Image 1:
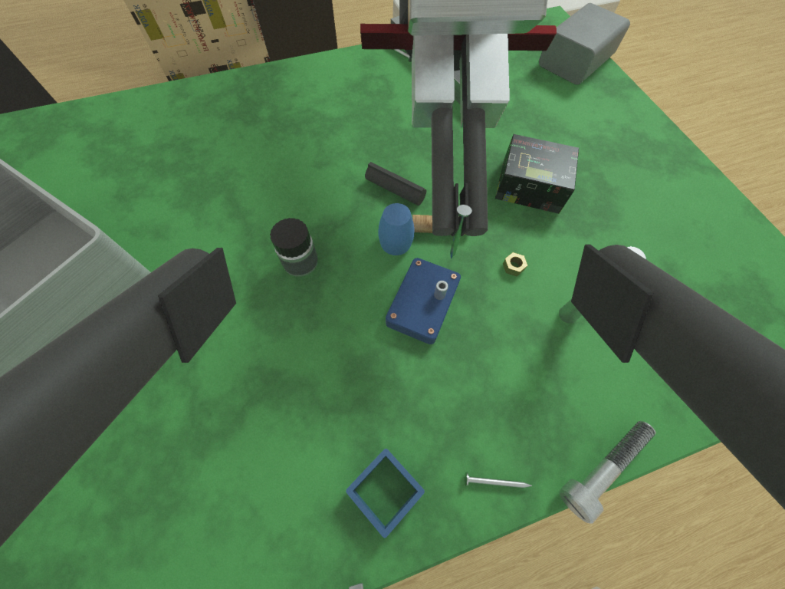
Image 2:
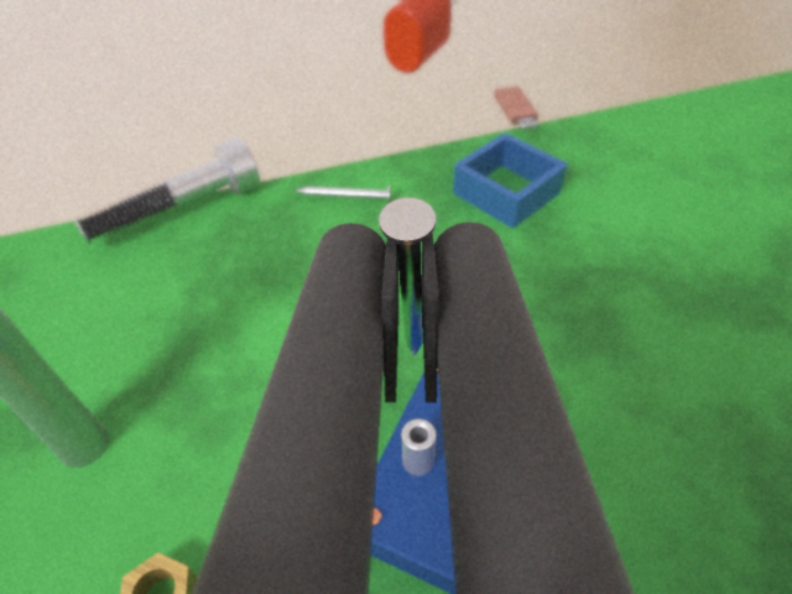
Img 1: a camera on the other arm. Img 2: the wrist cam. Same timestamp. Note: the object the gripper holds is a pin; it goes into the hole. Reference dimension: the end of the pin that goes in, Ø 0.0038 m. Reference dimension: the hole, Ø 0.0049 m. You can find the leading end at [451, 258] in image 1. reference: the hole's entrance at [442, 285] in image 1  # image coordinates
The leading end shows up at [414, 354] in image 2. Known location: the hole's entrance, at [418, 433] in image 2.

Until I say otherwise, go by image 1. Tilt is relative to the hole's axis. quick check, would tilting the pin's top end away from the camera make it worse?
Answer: yes
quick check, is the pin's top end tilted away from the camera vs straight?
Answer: yes
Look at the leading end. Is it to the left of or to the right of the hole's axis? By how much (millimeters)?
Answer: 1 mm right
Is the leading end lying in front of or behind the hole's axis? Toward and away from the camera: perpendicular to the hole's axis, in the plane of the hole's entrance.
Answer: behind
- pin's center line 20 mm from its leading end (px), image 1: [457, 237]
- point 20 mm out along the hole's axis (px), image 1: [446, 272]
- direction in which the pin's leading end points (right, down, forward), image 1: [-0.04, 0.56, 0.83]
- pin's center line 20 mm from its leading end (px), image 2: [411, 301]
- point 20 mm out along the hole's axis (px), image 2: [419, 391]
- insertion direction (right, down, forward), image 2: [0.02, 0.66, 0.75]
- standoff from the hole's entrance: 36 mm
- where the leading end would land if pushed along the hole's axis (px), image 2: [414, 437]
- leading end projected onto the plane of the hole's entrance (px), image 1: [443, 284]
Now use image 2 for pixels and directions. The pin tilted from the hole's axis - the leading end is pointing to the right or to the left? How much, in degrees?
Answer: 1° right
